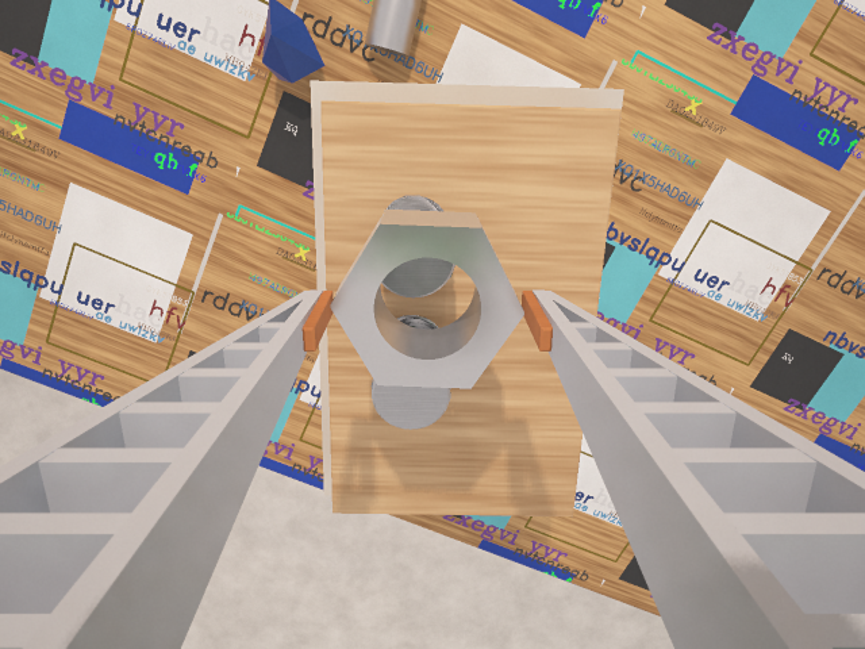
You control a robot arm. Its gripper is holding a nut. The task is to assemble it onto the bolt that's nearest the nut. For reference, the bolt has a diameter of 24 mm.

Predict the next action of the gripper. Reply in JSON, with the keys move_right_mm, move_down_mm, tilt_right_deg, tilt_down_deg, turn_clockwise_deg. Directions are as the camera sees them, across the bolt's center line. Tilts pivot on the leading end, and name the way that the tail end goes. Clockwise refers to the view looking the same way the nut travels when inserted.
{"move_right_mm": -3.7, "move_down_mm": -5.0, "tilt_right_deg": 1, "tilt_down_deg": 0, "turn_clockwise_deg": 0}

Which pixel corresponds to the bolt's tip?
(413, 257)

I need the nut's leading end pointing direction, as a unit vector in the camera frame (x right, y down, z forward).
[0.00, -0.32, 0.95]

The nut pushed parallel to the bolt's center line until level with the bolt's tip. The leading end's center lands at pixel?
(427, 275)

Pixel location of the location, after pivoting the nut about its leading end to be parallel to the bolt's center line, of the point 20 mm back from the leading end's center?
(428, 309)
